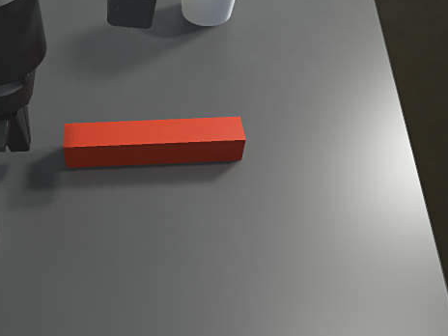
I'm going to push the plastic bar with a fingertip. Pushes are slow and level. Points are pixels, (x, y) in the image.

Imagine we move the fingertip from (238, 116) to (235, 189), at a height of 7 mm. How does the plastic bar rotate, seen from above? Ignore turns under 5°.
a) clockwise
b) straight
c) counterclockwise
a
